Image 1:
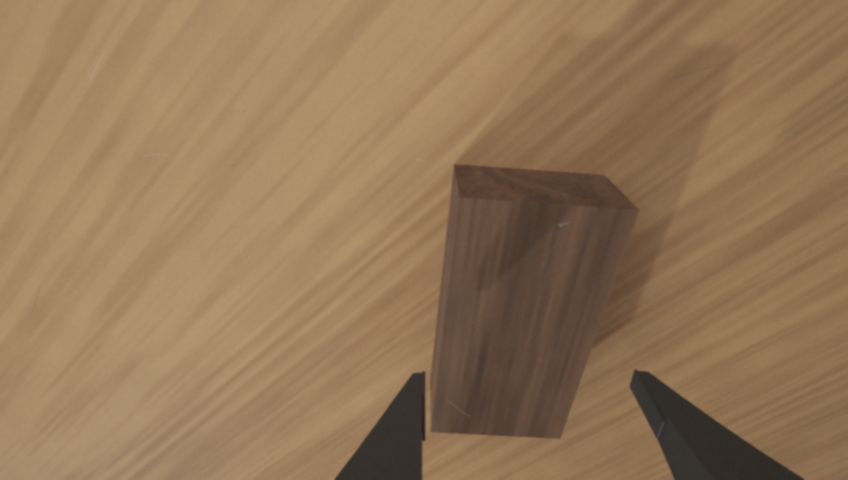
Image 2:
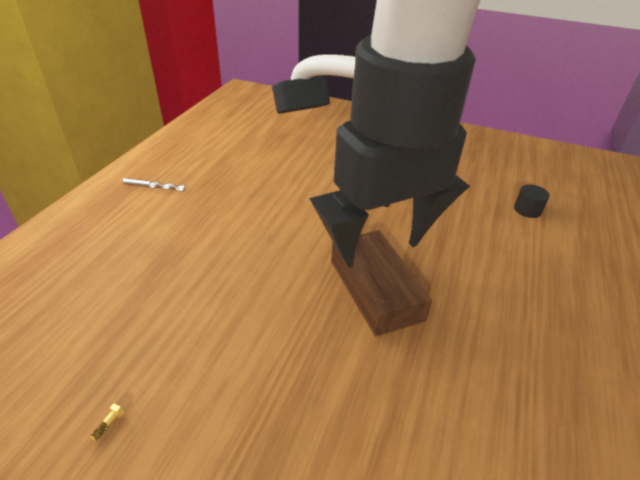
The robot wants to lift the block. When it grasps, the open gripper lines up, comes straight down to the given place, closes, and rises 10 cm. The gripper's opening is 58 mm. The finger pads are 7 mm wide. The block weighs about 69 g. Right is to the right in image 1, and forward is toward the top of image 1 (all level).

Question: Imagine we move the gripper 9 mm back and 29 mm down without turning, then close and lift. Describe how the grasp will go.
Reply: It's held firmly, and lifts cleanly.

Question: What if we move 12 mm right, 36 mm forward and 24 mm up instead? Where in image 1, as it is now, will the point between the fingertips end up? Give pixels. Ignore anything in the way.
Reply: (638, 339)

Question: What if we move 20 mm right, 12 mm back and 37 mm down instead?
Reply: (558, 325)

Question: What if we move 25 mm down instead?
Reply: (513, 321)
